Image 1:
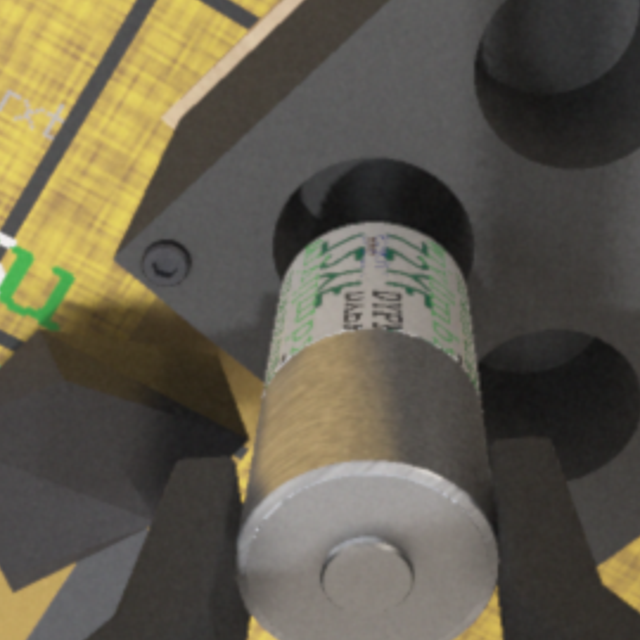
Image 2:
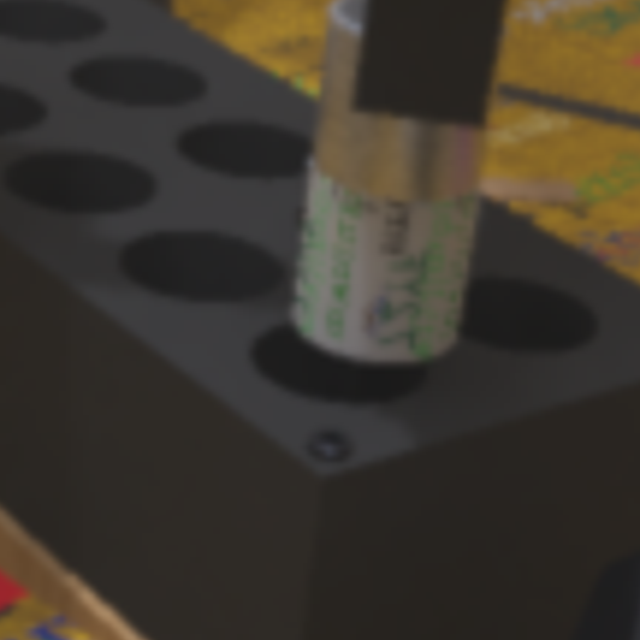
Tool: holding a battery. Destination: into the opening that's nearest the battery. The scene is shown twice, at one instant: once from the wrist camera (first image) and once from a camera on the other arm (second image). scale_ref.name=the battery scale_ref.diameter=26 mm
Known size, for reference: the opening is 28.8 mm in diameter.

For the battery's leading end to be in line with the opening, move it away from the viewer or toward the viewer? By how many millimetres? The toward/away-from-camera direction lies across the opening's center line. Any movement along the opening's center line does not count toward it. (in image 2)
0.0 mm
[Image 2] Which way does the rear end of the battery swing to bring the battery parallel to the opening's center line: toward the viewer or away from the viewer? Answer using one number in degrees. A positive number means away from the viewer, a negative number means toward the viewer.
0
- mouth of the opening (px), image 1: (374, 249)
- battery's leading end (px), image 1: (374, 305)
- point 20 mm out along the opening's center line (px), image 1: (371, 324)
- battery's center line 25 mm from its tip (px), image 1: (371, 415)
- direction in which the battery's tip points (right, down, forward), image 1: [-0.05, -0.40, 0.91]
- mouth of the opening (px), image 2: (338, 360)
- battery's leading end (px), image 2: (374, 325)
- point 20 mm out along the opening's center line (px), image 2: (353, 246)
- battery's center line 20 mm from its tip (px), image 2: (391, 208)
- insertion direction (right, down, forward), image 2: [-0.10, 0.82, 0.57]
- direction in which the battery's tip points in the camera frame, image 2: [-0.10, 0.82, 0.57]
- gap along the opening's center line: 7.1 mm
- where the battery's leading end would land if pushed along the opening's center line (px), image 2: (369, 365)
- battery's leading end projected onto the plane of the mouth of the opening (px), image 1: (375, 280)
